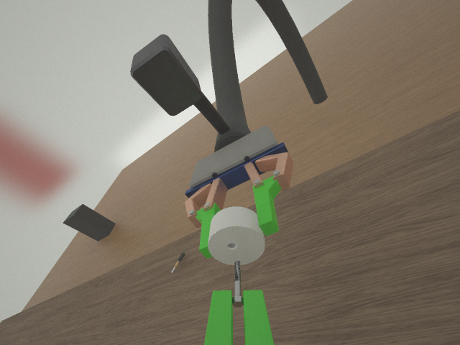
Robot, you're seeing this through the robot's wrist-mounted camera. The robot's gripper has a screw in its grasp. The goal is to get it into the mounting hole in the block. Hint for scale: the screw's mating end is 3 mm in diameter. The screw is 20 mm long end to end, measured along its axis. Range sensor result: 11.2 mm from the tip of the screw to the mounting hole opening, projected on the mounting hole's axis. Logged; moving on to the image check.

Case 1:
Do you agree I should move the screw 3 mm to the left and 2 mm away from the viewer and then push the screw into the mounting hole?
Yes. It's already straight, so go ahead.
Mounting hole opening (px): (231, 246)
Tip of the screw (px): (237, 261)
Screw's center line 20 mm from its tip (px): (237, 303)
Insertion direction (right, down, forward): [0.01, -0.49, 0.87]
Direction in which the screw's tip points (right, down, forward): [0.03, -0.49, 0.87]
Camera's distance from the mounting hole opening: 12.0 cm
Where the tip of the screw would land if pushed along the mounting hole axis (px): (237, 244)
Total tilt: 1°
